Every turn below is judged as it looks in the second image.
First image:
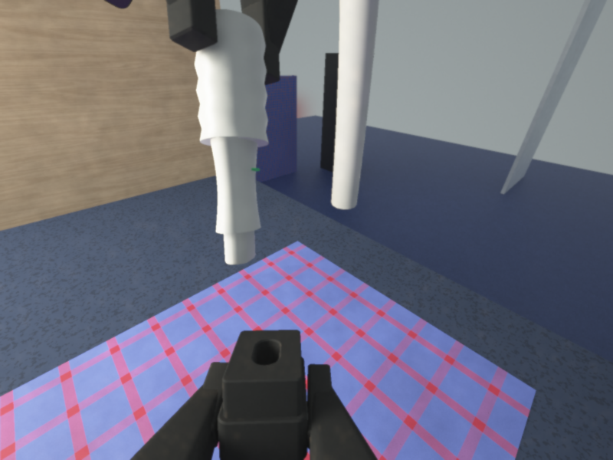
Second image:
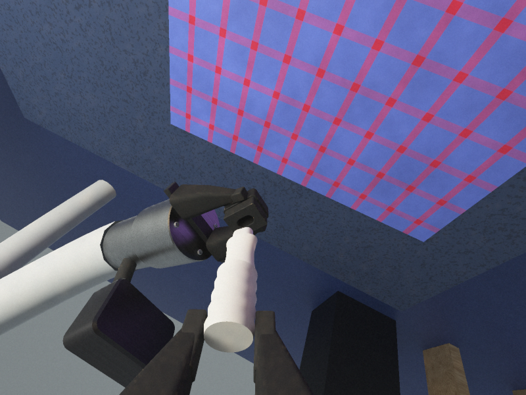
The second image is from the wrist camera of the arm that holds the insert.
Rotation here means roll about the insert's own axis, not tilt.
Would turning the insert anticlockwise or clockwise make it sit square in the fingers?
Clockwise

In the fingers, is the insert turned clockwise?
No
